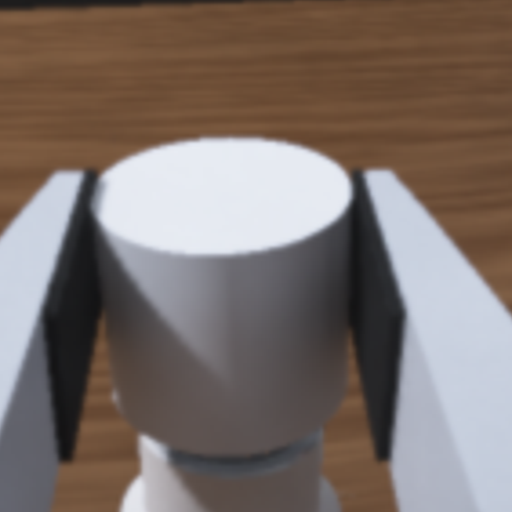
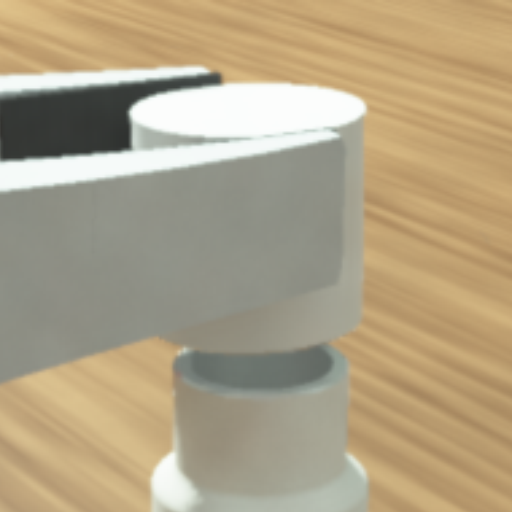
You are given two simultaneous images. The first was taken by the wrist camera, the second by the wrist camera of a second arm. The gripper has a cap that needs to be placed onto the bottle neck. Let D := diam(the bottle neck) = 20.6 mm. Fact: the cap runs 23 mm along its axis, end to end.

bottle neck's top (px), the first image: [231, 415]
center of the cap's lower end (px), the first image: [230, 382]
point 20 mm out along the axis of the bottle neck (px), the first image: [231, 262]
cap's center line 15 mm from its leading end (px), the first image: [224, 264]
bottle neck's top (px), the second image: [261, 361]
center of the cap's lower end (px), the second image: [252, 317]
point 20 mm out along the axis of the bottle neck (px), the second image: [261, 190]
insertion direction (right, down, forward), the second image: [-0.01, 0.86, 0.52]
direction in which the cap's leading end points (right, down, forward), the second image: [0.02, 0.87, 0.49]
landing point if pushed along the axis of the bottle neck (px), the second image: [252, 362]
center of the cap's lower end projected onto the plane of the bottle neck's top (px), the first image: [230, 421]
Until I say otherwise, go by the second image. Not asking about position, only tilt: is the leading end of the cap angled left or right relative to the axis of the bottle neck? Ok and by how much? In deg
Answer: 1 deg right
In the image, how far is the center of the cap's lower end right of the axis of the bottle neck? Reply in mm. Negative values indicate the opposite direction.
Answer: -1
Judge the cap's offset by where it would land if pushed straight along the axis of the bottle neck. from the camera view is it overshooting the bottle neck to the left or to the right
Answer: to the left
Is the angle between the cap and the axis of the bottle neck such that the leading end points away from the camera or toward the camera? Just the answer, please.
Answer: toward
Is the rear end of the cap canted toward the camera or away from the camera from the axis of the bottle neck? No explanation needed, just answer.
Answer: away
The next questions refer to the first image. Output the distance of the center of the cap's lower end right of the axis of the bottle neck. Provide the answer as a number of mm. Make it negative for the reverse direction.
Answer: 0
